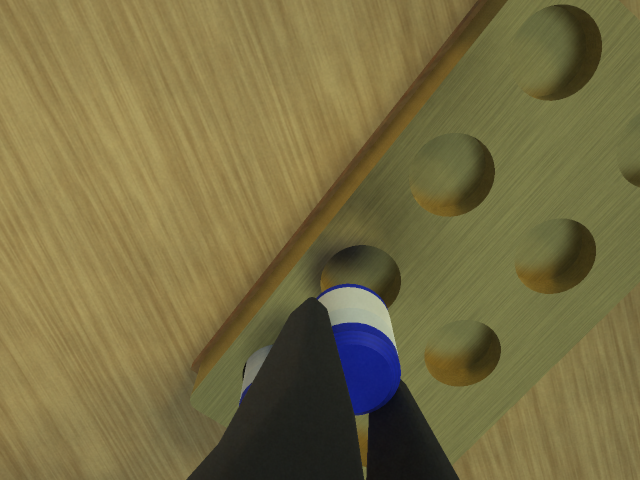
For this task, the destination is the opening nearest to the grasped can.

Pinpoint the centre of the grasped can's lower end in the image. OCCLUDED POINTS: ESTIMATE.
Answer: (348, 317)

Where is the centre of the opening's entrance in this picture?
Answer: (360, 282)

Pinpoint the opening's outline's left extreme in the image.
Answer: (321, 289)

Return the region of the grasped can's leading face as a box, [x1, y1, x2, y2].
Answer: [315, 288, 380, 346]

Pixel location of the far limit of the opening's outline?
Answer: (366, 318)

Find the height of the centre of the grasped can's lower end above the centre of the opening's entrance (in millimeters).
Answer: 12 mm

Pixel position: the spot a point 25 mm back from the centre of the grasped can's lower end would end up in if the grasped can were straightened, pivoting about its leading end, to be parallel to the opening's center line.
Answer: (355, 373)

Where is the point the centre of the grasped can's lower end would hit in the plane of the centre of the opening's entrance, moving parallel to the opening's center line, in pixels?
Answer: (345, 296)

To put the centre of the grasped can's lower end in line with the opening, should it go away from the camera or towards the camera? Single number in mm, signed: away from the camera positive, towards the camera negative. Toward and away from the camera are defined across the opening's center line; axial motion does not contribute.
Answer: -3

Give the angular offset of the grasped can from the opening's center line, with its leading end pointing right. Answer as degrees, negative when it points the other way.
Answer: 2

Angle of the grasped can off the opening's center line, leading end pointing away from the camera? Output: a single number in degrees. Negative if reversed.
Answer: 2

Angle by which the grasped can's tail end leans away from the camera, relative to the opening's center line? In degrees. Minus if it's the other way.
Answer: -2

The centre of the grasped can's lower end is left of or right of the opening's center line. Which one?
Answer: Left

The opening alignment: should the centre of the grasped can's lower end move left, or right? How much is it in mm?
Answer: Right, 5 mm
